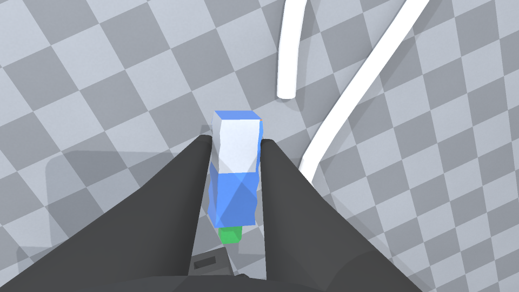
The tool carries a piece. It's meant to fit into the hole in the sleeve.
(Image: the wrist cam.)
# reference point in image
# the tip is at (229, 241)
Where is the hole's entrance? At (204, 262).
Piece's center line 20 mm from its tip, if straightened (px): (213, 187)
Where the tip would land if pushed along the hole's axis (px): (231, 248)
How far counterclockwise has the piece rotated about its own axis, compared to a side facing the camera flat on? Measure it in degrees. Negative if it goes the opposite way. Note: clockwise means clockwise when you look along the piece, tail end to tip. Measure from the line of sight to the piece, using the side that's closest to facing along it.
16
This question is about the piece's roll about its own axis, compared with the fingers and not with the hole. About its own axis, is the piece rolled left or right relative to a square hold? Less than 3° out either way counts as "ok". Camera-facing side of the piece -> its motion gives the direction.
Right
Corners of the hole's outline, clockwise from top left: (193, 262), (215, 255), (216, 263), (194, 269)
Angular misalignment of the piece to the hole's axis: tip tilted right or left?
Left
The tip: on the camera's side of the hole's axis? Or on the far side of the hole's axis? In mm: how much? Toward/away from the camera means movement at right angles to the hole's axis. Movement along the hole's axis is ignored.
2.5 mm to the far side
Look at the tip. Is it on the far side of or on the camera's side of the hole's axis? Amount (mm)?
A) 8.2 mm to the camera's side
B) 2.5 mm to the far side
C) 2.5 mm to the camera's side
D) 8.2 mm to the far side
B
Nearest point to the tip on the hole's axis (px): (202, 254)
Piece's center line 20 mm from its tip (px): (233, 184)
